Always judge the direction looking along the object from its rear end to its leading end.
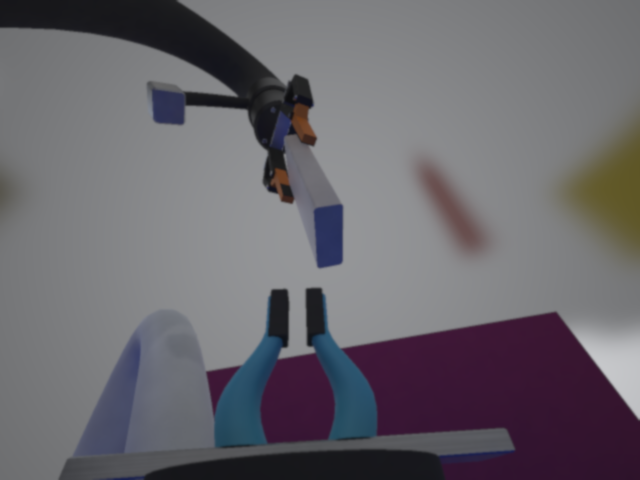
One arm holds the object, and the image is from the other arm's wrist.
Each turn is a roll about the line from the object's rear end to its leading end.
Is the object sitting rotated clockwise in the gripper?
yes
